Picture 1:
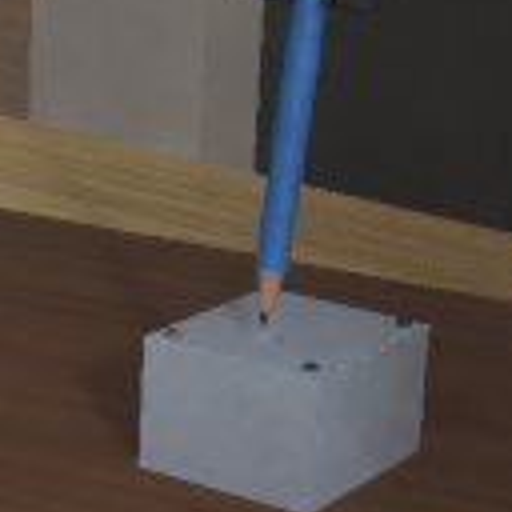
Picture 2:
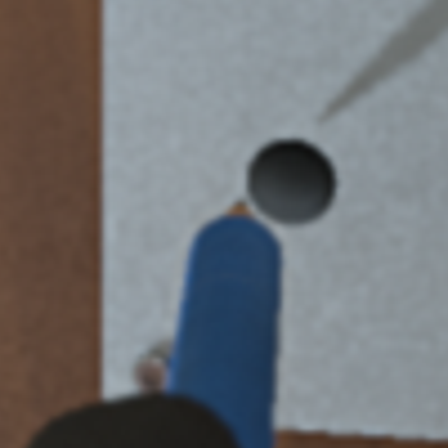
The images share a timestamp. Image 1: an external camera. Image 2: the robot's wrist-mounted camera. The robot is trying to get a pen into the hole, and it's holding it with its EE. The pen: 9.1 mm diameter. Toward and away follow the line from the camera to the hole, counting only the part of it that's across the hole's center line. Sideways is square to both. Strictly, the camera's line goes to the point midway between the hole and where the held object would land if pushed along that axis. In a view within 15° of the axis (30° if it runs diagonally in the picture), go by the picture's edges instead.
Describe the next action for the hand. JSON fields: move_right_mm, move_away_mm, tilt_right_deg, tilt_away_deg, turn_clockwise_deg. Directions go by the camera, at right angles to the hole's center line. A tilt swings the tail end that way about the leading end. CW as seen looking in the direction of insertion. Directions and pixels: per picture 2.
{"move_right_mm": 3.7, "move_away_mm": -2.6, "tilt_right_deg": -6, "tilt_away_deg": 1, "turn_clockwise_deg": 0}
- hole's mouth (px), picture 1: [267, 339]
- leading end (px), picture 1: [263, 327]
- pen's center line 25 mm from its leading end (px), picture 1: [276, 236]
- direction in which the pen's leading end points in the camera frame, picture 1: [-0.14, 0.97, 0.22]
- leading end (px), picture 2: [241, 203]
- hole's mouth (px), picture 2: [291, 182]
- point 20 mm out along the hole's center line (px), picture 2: [266, 242]
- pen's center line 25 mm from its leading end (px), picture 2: [232, 292]
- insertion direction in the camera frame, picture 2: [0.10, -0.31, 0.94]
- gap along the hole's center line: 4.9 mm
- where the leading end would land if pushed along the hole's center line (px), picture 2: [248, 189]
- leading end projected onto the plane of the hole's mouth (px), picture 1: [261, 344]
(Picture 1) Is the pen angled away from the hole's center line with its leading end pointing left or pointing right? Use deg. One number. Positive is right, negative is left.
-4.5
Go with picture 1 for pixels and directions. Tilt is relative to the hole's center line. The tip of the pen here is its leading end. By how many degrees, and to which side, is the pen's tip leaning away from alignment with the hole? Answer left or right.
4.5 degrees, left
